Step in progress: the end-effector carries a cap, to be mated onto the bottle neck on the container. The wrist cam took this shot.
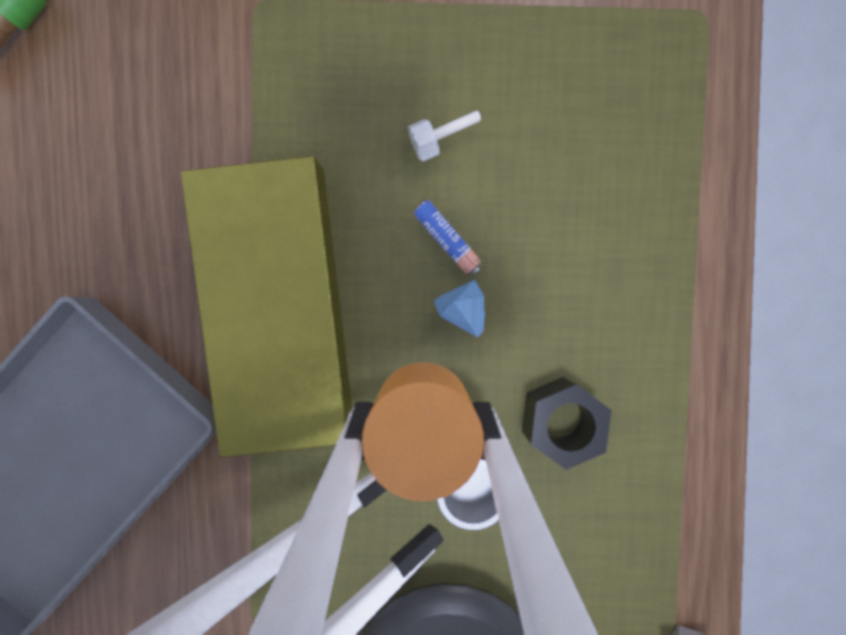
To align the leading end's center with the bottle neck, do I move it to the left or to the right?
right

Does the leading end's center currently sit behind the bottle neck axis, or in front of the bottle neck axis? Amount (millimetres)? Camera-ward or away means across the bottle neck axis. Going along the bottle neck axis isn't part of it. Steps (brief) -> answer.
Leading end at (422, 408), bottle neck at (473, 494)
Gap along the axis ≈ 7.6 mm
Pushed straight on, it lands at (422, 402)
Its miss has a component of 99.0 px toward the viewer
Scale that way ≈ 2.65 px/mm
Offset = 99.0 / 2.65 = 37.4 mm
Answer: in front, 37.4 mm

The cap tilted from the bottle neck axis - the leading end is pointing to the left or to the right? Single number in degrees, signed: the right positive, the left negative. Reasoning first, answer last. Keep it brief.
Leading end at (422, 408)
30 mm back along its center line: (422, 439)
If it were straight, that would be at (422, 439)
The difference has a component of 0.0 px to the left
At about 3.67 px/mm, that's 0.0 / 3.67 = 0.0 mm
Its rear end leans asin(0.0 / 30) = 0° that way
Answer: 0
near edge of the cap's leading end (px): (415, 363)
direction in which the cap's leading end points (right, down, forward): [0.00, -0.05, 1.00]
